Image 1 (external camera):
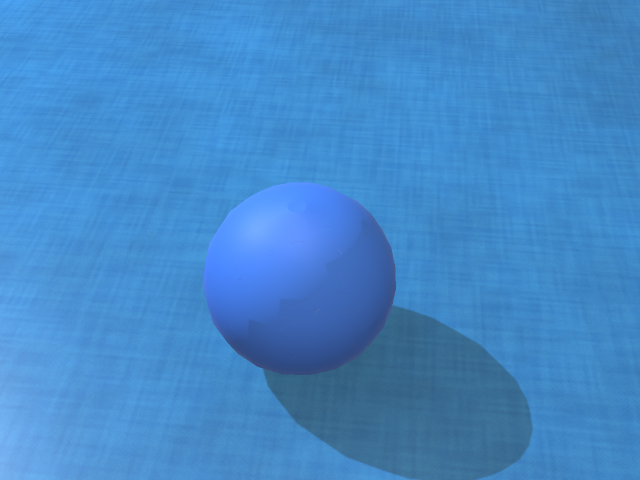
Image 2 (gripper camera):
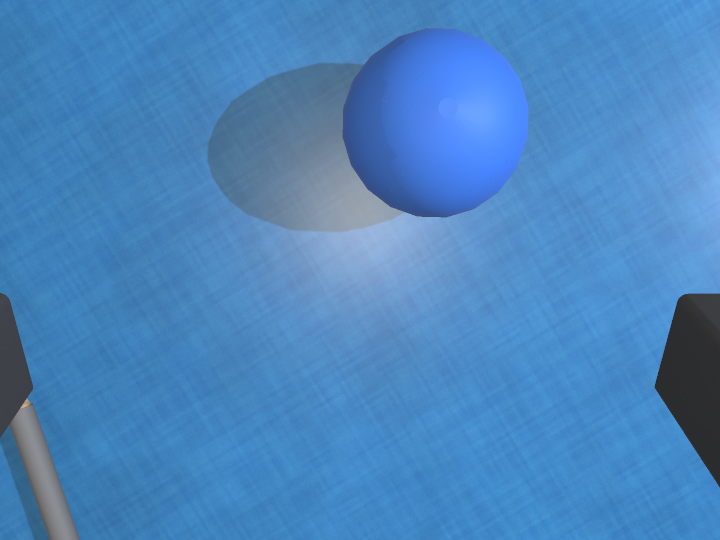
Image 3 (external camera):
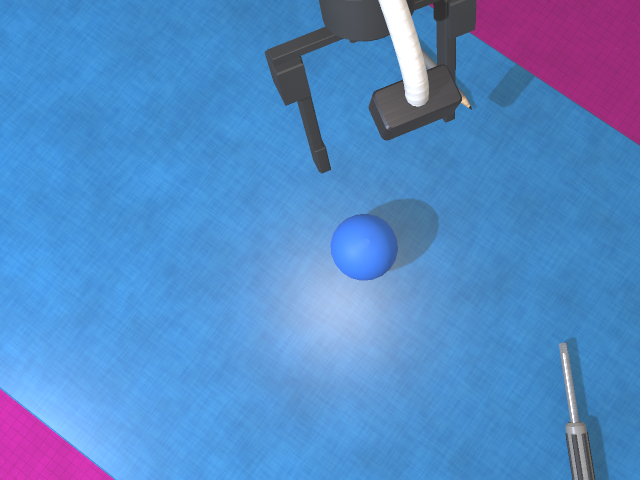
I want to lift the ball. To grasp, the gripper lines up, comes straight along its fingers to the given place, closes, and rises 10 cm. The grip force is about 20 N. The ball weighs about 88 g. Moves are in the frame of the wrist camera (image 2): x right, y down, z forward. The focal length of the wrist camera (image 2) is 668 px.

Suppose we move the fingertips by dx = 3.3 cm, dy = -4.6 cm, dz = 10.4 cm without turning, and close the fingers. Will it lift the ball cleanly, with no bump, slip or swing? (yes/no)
no

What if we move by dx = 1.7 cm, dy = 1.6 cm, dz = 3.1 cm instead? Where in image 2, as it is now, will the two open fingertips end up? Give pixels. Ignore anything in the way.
(189, 409) and (676, 408)

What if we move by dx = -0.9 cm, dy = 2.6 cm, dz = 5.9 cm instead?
(110, 425) and (513, 424)

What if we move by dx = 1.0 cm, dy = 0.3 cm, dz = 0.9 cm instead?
(115, 353) and (701, 352)
